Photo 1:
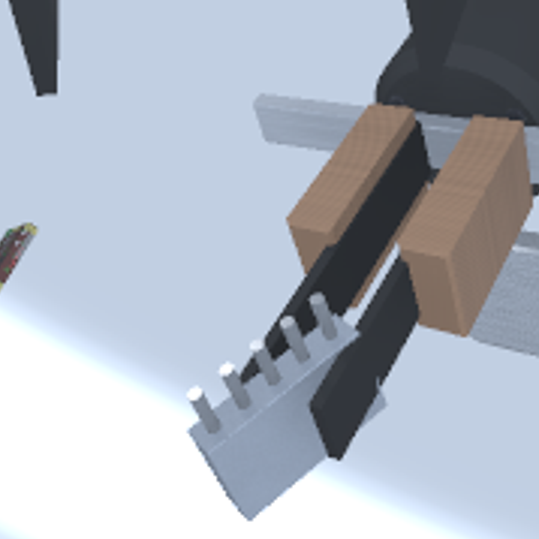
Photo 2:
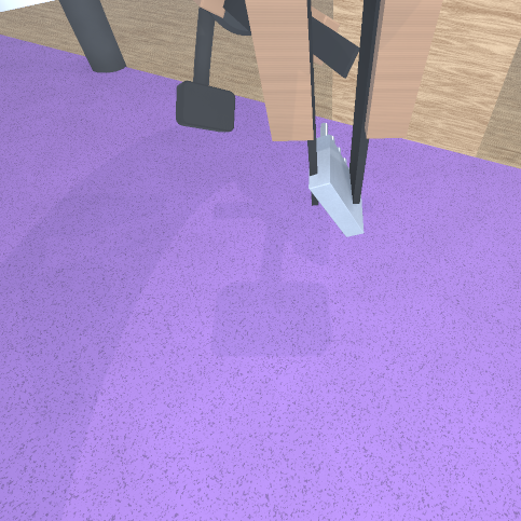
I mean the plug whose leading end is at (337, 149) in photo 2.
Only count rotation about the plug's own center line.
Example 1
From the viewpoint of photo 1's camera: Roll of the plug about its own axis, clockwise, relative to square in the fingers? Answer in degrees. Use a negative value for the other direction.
23
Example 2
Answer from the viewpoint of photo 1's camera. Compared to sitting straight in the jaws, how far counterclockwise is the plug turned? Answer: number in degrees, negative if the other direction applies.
-23
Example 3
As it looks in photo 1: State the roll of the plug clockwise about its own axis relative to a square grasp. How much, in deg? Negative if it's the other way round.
23
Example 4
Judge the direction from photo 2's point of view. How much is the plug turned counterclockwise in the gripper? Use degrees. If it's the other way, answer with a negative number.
23
